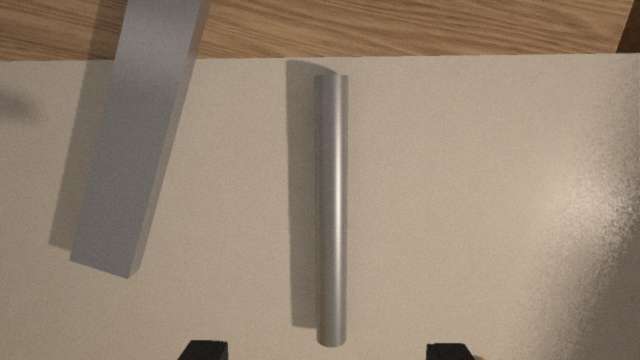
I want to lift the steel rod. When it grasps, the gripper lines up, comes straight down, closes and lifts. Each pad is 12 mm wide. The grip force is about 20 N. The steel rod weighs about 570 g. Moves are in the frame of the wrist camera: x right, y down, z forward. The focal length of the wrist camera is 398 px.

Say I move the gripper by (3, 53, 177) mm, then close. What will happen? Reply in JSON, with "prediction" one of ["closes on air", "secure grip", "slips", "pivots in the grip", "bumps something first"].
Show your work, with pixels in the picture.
Open fingertips: (286, 322) and (367, 323)
Their height above the table: 3 mm
Way in: clear.
The fingers overlap it by 19 mm from their tips.
Width at the pads: 22 mm
Once gripped, the pads press on it head-on.
Weight: about 570 g
Center of mass: (331, 216), 88 mm horizontally from the middle of where it's gripped
That's more twist than the pads can resist.
Answer: {"prediction": "pivots in the grip"}
